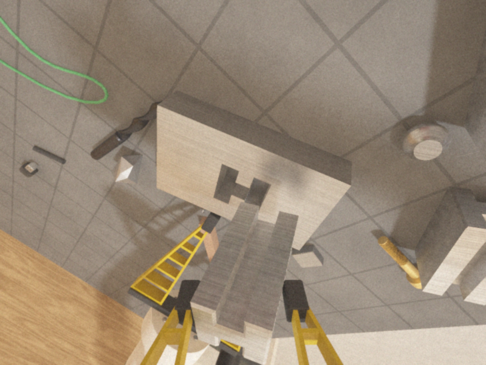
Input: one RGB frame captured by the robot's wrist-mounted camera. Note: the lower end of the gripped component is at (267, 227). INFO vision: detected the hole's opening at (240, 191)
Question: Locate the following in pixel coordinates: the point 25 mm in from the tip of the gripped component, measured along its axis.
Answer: (256, 258)
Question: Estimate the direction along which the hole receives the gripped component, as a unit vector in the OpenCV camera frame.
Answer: [0.32, -0.63, 0.71]
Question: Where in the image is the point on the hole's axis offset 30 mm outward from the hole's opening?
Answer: (225, 222)
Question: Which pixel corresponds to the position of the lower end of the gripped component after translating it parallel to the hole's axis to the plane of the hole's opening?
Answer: (276, 200)
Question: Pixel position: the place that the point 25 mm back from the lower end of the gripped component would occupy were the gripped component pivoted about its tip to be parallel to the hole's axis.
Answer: (256, 260)
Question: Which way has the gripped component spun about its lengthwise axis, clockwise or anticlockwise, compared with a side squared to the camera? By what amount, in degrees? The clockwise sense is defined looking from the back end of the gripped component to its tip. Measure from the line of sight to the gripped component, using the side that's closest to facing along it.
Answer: 8.4° anticlockwise
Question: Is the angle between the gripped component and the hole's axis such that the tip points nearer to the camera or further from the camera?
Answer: further
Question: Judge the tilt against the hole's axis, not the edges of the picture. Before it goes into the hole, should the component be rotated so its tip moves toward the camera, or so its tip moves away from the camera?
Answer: It should be rotated so its tip moves toward the camera.
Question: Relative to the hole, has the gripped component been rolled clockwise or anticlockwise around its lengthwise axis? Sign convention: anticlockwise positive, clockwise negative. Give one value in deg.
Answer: 14.6
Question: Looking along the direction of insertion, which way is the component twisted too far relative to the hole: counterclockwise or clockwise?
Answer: counterclockwise
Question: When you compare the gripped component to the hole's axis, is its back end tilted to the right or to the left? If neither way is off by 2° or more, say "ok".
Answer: ok
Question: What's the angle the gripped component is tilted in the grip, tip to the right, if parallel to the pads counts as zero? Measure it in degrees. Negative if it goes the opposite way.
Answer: 18.5
